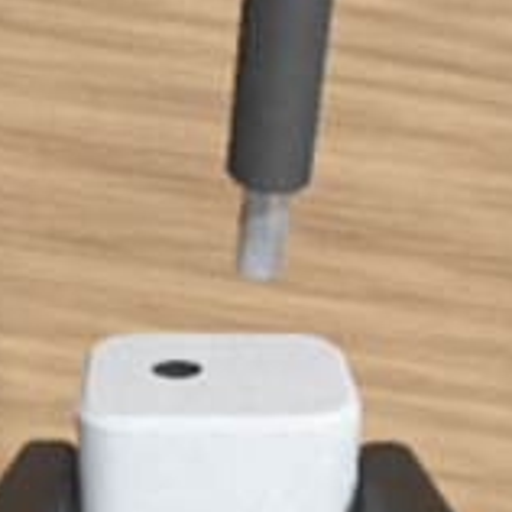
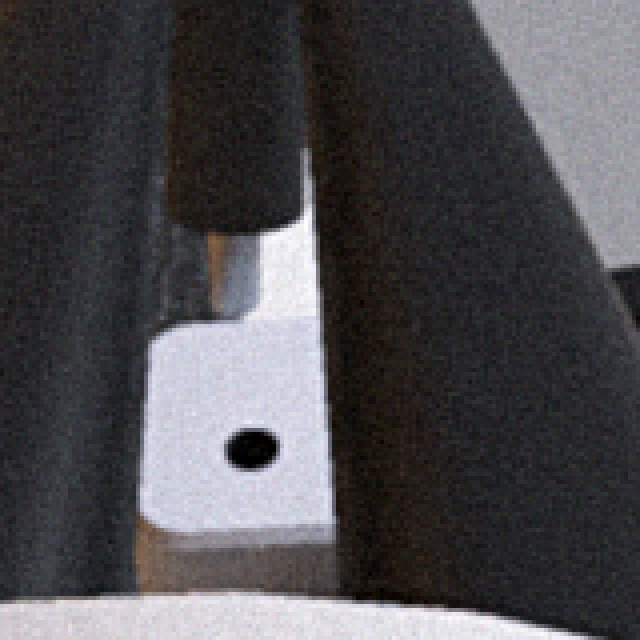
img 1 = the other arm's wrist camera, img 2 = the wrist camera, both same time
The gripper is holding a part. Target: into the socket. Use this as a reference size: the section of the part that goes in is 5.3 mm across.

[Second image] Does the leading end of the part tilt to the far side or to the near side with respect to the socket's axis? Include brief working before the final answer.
If it were straight, the part would be seen about 48° from end-on
It's seen about 52° from end-on
Its back end leans 52 - 48 = 4° to the far side, so its leading end points to the near side
Answer: Near side

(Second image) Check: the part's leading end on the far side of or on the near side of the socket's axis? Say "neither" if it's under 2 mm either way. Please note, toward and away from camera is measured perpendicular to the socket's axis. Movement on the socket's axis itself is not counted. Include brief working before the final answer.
The second image: leading end at [235, 301], socket at [252, 449]
The first image: leading end at [257, 270], socket at [177, 369]
Let g be the gap along the axis, d the offset away from the second image's camera, and s the offset to the right in the second image
s ≈ 0.4 mm
In the second image it looks 14.6 mm out along the axis: 0.69 g + 0.72 d = 14.6
In the first image it looks 9.0 mm across the axis (right is positive): 1.0 d + 0.1 s = 9.0
Solving: g = 11.8 mm, d = 9.0 mm
Answer: Far side
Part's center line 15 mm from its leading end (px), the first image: [271, 140]
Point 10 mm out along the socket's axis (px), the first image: [176, 286]
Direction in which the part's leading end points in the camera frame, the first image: [-0.07, 0.86, 0.50]
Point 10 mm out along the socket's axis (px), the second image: [242, 376]
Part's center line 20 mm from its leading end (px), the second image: [235, 138]
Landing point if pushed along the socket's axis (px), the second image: [247, 385]
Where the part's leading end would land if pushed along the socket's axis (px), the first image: [255, 367]

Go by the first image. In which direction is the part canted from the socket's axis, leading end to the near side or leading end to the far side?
Far side

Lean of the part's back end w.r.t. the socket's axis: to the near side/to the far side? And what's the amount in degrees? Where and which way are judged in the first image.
6 deg to the near side
